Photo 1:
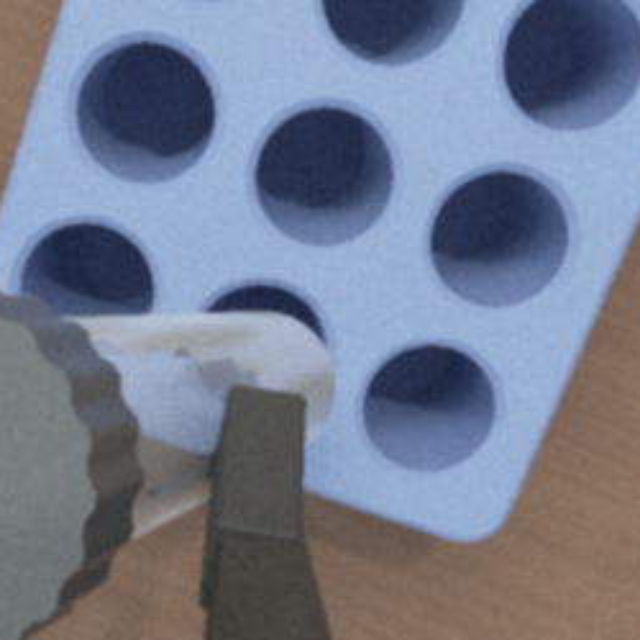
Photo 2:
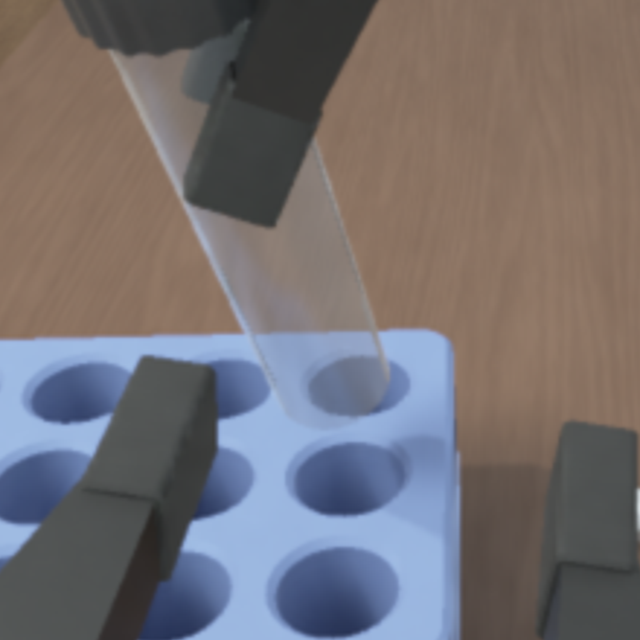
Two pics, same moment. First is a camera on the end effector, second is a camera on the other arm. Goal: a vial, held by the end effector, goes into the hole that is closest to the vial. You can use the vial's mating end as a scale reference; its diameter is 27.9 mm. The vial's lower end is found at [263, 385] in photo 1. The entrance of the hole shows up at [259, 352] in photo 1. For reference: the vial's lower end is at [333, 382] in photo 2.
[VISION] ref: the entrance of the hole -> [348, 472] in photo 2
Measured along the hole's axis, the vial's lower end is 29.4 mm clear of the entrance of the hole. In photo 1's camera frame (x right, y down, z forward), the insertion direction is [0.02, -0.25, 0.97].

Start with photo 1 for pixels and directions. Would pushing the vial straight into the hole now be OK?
Not yet. Tilt the vial's back end 15.5° right and 11.7° down in the image, pivoting on its leading end. Move the vial 1.2 mm down in the image. Then slide it straight in.
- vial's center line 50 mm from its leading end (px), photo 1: [184, 406]
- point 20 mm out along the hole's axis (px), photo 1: [262, 378]
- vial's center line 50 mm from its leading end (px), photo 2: [280, 250]
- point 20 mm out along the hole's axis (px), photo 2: [341, 411]
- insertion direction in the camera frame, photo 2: [0.01, 0.79, 0.61]
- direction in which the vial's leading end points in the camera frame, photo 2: [0.11, 0.55, 0.83]
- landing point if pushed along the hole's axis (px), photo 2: [344, 473]
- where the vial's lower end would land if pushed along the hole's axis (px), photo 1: [260, 347]

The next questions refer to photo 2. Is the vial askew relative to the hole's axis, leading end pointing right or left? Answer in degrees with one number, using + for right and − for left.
8.7
